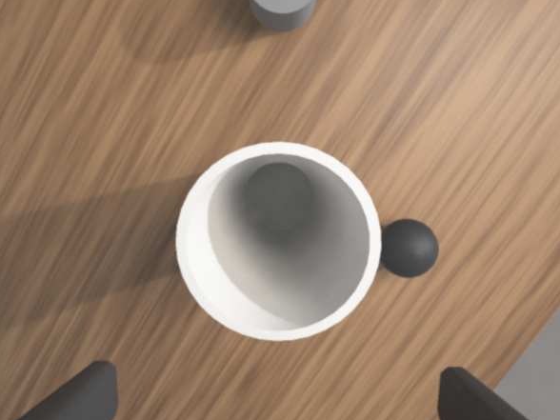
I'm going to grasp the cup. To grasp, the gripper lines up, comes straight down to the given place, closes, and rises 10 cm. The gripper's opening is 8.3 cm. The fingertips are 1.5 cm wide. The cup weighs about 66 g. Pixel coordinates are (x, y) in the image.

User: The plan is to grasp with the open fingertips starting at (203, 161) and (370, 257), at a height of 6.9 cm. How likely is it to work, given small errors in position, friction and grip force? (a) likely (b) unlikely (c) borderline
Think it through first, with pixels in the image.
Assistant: Way in: clear.
The fingers overlap it by 4.2 cm from their tips.
Width at the pads: 6.6 cm
Once gripped, the pads press on it head-on.
Weight: about 66 g
Center of mass: (278, 213), 0.6 cm horizontally from the middle of where it's gripped
The pads can hold that.
Answer: a
